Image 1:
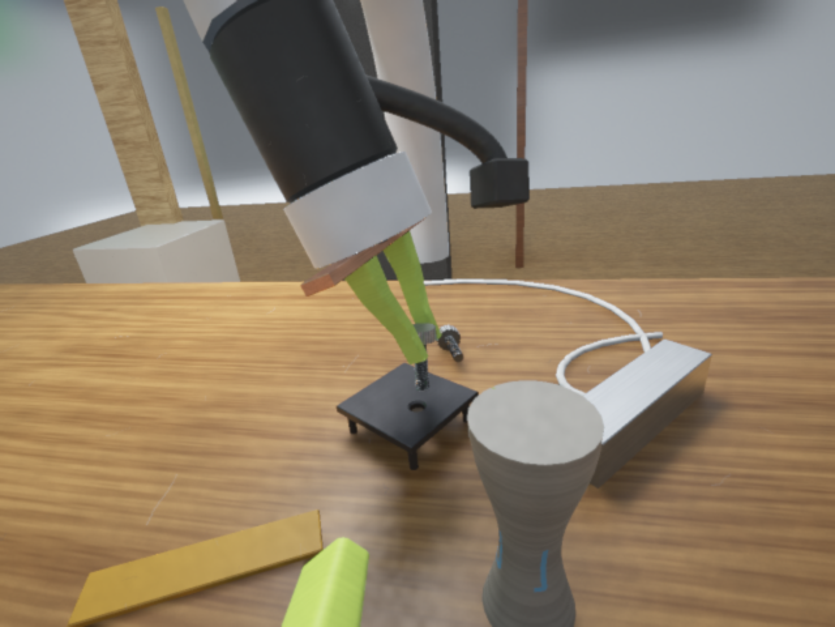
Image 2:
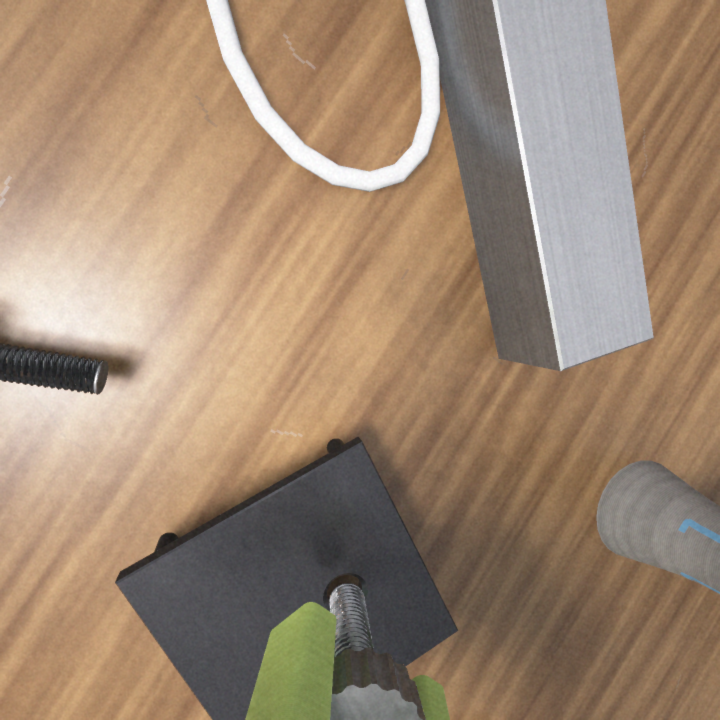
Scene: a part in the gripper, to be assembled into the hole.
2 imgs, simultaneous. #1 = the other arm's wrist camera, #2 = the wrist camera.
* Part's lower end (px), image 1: [422, 388]
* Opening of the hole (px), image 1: [417, 406]
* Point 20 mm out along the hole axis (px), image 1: [413, 376]
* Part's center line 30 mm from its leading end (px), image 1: [419, 338]
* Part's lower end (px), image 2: [347, 599]
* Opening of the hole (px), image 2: [345, 594]
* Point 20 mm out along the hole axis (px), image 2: [367, 658]
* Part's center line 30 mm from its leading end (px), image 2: [358, 714]
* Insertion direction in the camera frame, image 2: [-0.25, -0.11, 0.96]
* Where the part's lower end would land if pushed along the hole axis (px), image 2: [338, 575]
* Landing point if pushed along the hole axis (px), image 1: [424, 401]

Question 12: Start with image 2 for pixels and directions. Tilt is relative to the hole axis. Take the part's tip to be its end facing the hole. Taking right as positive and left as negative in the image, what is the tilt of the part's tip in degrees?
8°

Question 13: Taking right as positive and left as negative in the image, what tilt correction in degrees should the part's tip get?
-8°

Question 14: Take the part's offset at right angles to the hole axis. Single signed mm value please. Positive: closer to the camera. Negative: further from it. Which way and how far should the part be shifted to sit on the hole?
-5.4

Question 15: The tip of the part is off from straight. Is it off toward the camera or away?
away

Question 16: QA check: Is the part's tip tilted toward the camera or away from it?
The tip is tilted 7° away from the camera.

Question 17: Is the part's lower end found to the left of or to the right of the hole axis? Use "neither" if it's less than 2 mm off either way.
neither
